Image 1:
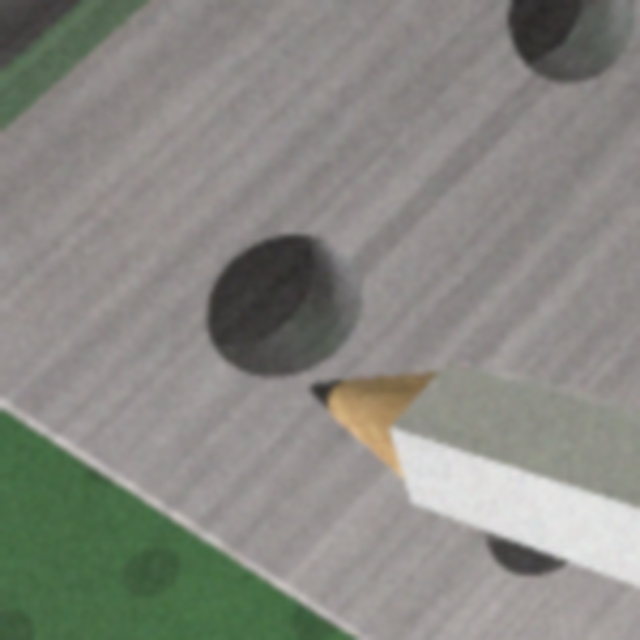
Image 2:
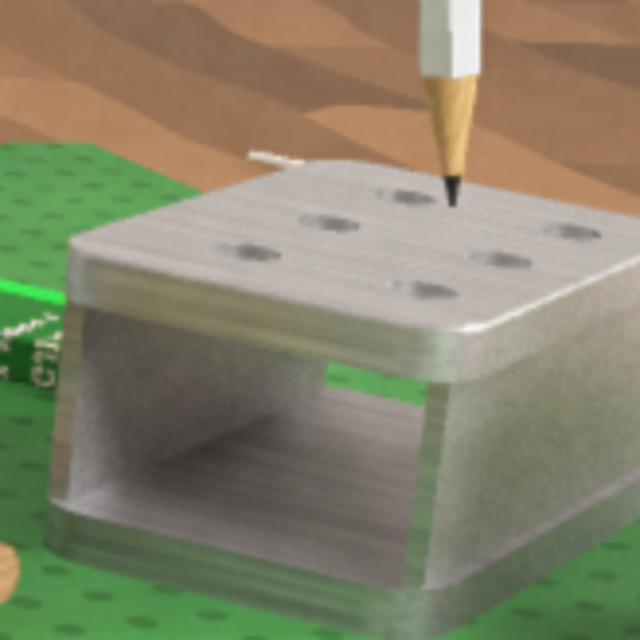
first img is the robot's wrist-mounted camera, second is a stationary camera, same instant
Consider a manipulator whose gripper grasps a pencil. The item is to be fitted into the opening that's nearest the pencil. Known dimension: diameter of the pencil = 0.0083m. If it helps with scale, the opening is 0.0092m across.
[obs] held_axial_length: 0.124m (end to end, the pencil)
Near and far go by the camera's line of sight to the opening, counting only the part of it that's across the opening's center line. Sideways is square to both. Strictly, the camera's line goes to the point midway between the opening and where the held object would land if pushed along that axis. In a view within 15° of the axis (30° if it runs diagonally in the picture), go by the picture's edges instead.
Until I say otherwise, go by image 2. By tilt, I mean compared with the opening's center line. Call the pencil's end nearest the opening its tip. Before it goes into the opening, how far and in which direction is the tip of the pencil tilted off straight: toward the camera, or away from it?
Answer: 4° away from the camera
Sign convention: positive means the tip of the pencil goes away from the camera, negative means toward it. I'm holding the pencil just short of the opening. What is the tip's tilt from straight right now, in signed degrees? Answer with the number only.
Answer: 4
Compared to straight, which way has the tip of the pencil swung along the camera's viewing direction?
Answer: Away from the camera
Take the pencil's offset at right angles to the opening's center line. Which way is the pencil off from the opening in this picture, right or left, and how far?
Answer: Right, 2.4 mm
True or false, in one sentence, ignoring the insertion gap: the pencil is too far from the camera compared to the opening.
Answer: False, it is not too far from the camera.
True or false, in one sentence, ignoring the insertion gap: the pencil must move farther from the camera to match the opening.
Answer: True, it must move farther from the camera.
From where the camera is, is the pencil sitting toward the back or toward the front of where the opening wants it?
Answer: front
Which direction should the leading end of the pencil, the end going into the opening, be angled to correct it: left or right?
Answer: left
